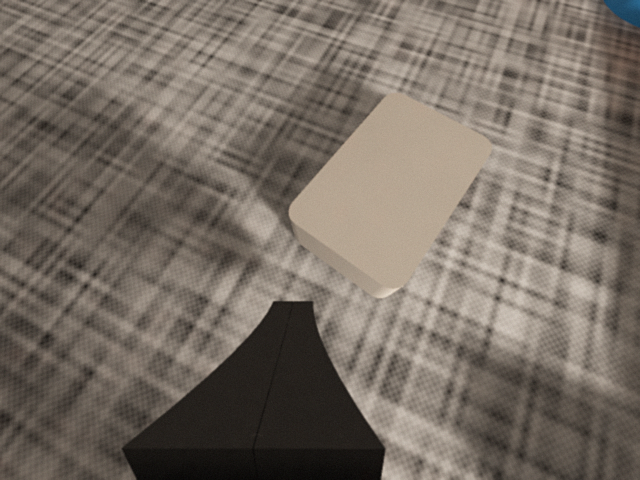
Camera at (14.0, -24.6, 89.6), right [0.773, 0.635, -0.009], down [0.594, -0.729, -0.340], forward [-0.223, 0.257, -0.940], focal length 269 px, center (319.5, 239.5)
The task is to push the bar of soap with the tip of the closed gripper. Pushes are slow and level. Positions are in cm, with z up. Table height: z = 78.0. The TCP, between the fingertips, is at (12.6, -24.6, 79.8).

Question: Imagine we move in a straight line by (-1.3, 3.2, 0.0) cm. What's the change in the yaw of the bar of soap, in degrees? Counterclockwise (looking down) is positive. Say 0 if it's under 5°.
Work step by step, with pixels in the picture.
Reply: The push goes from (294, 312) to (322, 225).
In the picture, it goes mostly up.
The center of mass is at (388, 191). Projected to the push's height, it's at (391, 184).
The push's line passes left of the center of mass.
Pushing up, left of the center of mass, turns it clockwise.
Answer: -8

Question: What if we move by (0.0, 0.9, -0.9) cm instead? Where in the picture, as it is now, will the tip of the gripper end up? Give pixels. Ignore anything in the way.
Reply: (311, 296)

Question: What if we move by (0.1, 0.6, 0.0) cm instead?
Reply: (307, 301)

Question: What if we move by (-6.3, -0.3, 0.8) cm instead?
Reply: (160, 205)
